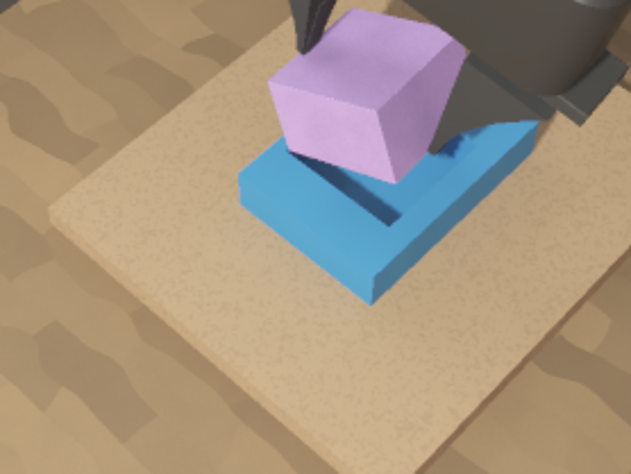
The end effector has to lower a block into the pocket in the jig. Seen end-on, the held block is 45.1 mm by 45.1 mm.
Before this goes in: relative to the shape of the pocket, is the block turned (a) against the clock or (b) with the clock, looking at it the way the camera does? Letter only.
a

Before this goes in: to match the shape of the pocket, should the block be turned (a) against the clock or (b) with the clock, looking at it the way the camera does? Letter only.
b

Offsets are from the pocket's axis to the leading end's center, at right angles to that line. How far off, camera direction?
7 mm too close to the camera.

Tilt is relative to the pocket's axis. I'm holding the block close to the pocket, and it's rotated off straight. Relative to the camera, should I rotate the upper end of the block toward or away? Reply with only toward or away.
toward

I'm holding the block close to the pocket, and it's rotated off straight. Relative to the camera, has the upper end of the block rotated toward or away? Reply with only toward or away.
away

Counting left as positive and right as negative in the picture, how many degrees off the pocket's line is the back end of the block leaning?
17°
